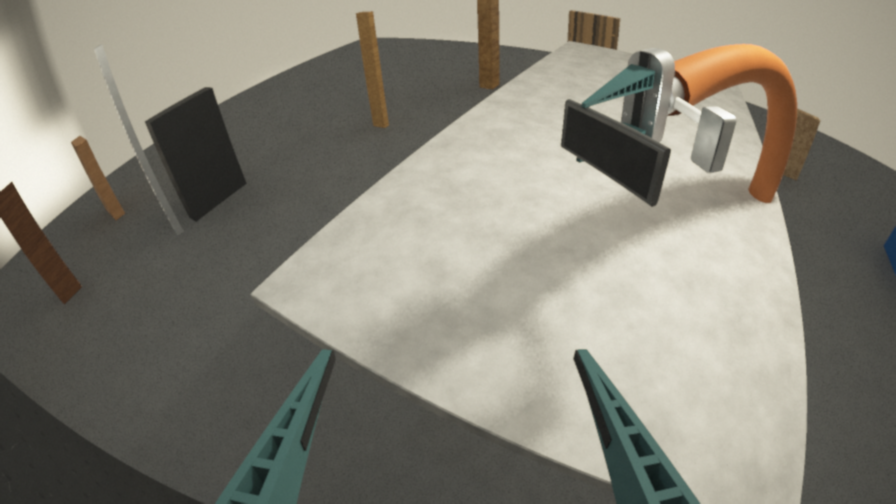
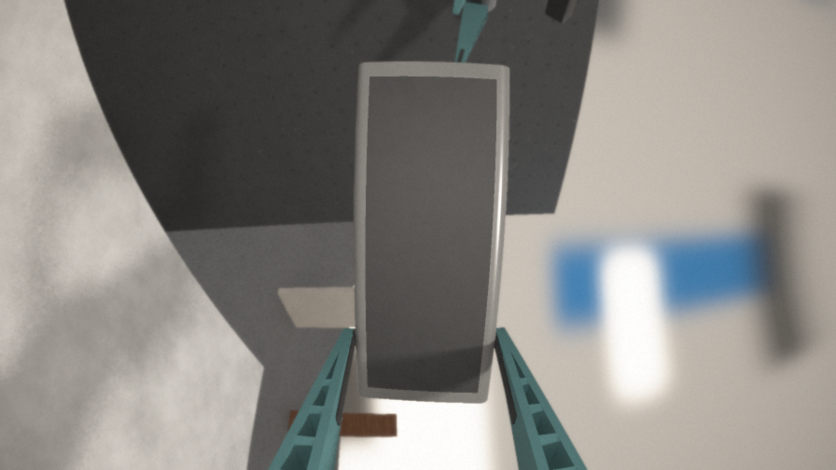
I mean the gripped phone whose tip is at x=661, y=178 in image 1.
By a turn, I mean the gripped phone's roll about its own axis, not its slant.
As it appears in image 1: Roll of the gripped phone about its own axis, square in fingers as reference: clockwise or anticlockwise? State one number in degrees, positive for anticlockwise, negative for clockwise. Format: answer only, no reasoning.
-4
